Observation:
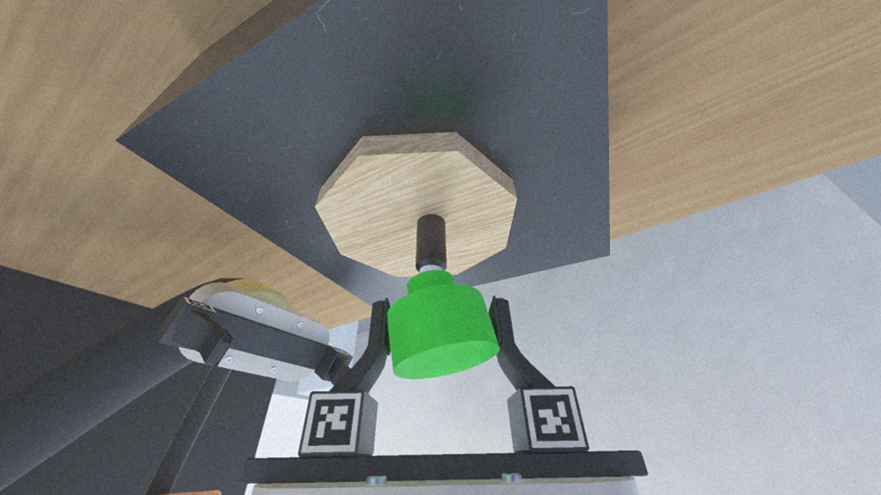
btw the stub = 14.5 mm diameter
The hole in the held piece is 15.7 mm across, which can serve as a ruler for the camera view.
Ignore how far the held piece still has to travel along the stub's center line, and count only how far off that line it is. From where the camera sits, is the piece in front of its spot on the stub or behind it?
in front

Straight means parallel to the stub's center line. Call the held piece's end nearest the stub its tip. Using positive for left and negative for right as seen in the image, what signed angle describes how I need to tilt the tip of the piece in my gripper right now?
-11°
